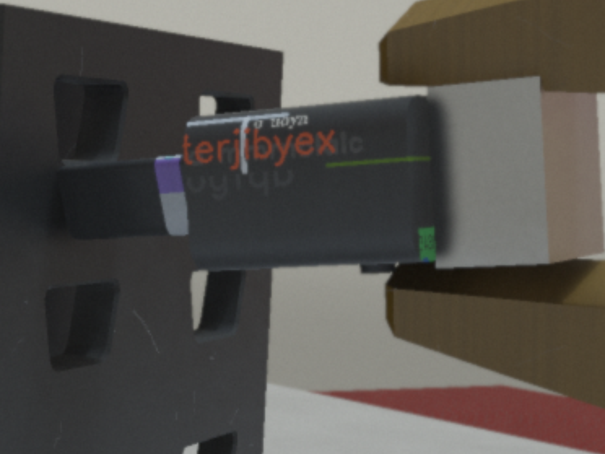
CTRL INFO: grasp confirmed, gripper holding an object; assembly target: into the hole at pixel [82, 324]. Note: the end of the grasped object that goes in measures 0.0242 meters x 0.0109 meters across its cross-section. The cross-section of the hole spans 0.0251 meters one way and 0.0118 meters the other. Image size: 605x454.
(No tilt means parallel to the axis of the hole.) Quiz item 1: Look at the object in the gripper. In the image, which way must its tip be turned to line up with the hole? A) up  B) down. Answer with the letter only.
A
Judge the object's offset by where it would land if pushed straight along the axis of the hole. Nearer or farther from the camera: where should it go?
farther
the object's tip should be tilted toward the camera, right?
yes
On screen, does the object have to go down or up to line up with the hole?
Down
